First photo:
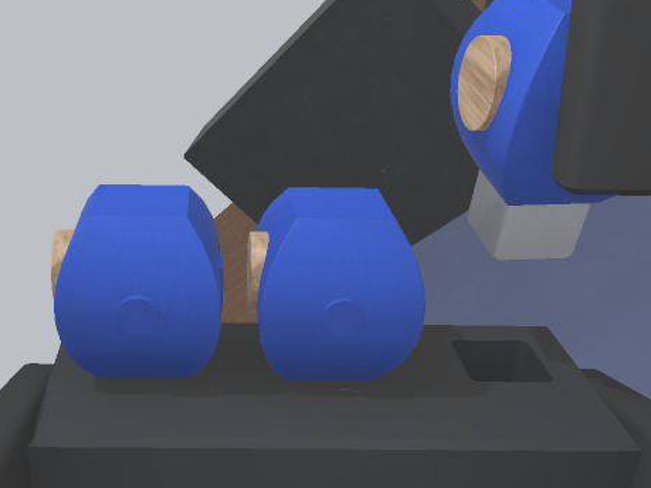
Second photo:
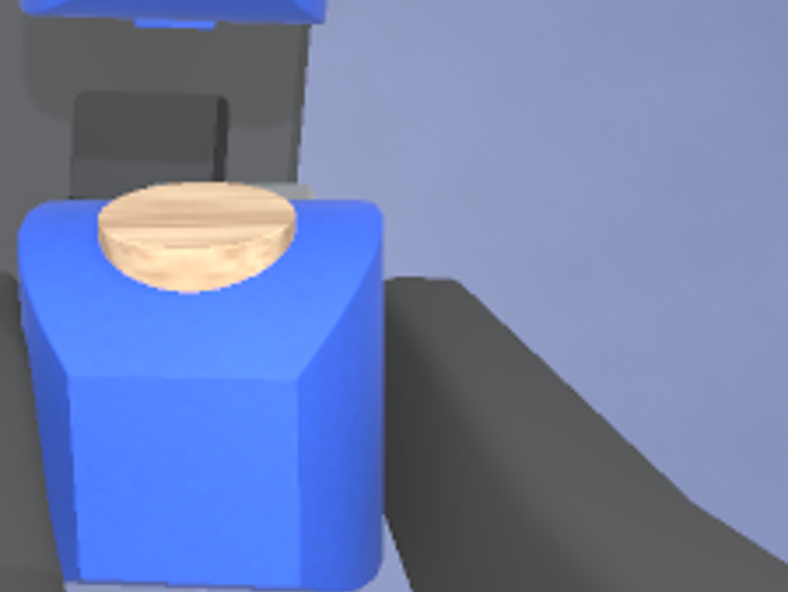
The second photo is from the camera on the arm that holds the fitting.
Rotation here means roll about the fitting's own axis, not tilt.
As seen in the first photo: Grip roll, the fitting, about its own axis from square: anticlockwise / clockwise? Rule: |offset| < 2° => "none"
anticlockwise

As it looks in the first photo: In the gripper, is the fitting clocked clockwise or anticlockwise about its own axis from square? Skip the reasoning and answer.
anticlockwise

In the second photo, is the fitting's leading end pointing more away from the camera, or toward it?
away

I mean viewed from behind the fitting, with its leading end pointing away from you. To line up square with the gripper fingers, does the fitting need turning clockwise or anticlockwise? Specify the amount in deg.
clockwise, 6°
